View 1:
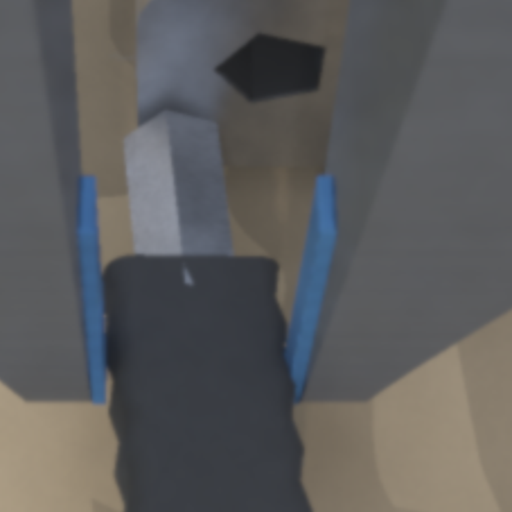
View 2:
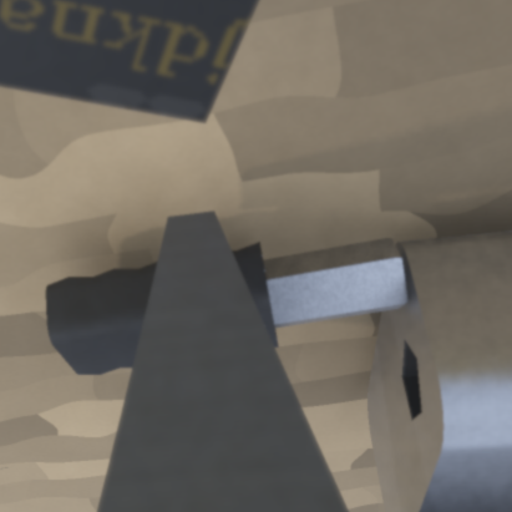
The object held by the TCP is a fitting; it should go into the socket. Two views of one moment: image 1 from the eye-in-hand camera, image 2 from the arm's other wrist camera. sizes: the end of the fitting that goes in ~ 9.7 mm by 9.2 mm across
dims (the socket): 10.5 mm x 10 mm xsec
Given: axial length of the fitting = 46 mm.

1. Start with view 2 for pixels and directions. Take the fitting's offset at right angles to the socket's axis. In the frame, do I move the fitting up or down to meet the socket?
down

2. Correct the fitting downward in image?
Yes

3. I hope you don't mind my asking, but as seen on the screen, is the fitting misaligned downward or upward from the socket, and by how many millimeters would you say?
Upward, 14 mm

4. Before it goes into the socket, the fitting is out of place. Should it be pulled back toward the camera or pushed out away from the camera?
Pushed out

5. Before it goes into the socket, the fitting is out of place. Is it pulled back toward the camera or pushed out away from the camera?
Pulled back

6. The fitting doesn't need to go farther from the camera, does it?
Yes, it does.

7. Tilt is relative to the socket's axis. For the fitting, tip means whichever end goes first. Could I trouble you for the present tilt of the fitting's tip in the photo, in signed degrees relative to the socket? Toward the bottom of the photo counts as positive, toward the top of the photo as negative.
-4.3°

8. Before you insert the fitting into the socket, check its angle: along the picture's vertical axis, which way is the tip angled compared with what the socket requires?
Up

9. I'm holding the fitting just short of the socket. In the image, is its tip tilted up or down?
Up

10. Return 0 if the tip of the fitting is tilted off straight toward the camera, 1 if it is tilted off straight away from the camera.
0
